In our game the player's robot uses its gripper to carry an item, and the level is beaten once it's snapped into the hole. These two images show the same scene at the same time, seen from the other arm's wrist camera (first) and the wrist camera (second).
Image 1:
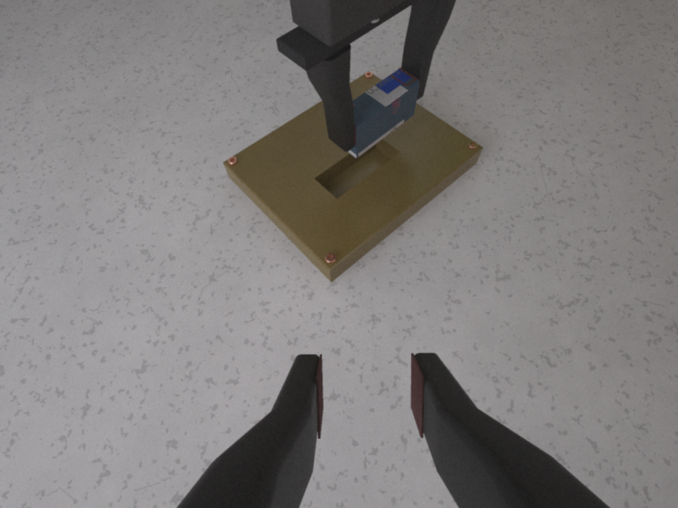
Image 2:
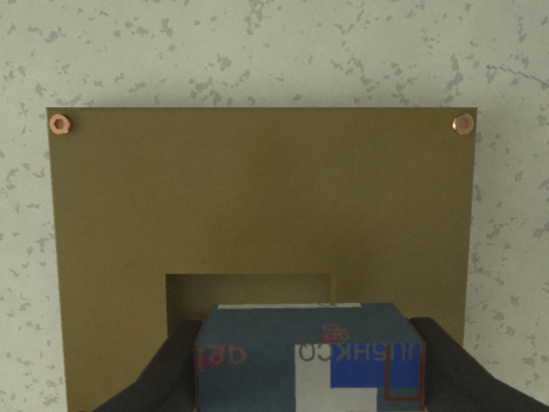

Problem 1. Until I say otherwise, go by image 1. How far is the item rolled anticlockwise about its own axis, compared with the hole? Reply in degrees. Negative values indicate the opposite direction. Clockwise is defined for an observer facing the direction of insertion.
+1

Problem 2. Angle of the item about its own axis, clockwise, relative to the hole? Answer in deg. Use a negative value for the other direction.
-1

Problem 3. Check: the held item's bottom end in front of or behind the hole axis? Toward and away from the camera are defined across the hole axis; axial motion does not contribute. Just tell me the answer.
Behind

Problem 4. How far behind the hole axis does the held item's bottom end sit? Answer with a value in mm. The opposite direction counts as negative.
+11.7
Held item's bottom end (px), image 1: (376, 129)
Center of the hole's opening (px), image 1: (357, 165)
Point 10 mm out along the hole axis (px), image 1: (358, 154)
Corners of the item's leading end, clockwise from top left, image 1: (337, 143), (395, 102), (413, 115), (356, 158)
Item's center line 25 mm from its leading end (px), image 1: (378, 96)
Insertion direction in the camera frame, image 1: [0.04, 0.47, 0.88]
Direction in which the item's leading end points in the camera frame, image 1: [0.04, 0.45, 0.89]
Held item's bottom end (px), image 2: (303, 331)
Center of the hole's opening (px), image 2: (251, 306)
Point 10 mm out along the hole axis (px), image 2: (249, 317)
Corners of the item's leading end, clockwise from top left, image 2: (213, 304), (393, 302), (391, 357), (215, 359)
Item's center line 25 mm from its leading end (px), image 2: (309, 378)
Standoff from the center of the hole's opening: 20.7 mm
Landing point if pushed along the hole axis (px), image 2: (298, 305)
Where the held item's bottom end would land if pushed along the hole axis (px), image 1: (374, 152)
